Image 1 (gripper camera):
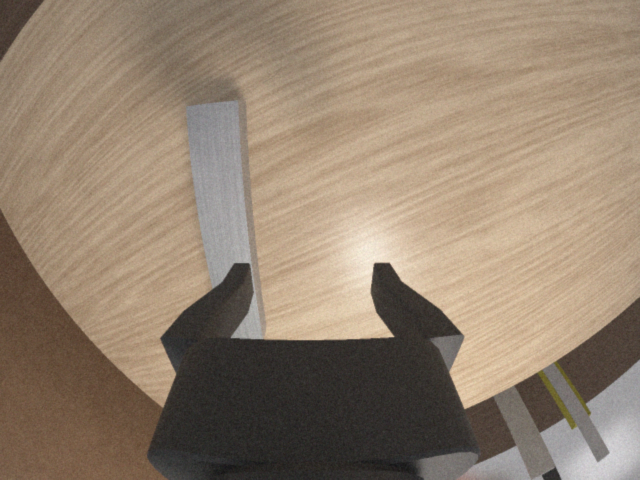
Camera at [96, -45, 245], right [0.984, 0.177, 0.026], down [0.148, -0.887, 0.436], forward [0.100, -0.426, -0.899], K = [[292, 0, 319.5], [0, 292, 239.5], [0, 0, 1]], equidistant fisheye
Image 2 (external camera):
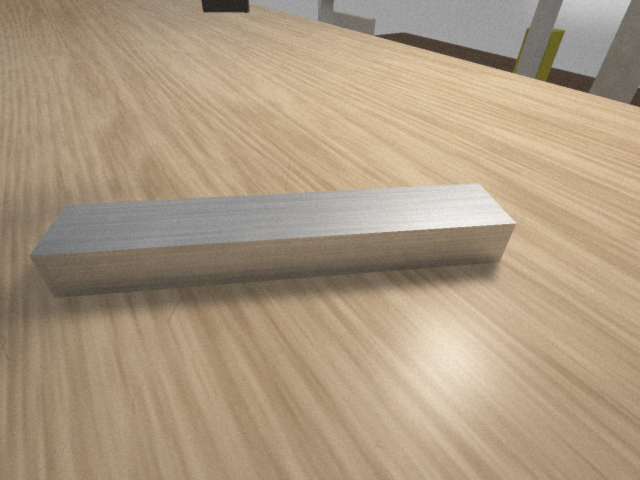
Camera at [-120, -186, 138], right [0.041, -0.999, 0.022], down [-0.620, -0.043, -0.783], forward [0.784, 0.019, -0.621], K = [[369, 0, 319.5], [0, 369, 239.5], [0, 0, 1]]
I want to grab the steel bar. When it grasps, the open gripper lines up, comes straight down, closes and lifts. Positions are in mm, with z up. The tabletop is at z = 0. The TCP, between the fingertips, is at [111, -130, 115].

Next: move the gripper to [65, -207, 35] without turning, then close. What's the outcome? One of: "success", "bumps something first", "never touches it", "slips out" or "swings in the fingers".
never touches it

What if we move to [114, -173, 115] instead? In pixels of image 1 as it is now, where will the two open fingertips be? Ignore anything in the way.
[254, 335] and [358, 335]

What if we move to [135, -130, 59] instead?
[300, 240] and [390, 240]

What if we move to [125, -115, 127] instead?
[279, 272] and [411, 270]

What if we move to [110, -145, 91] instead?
[255, 278] and [357, 277]
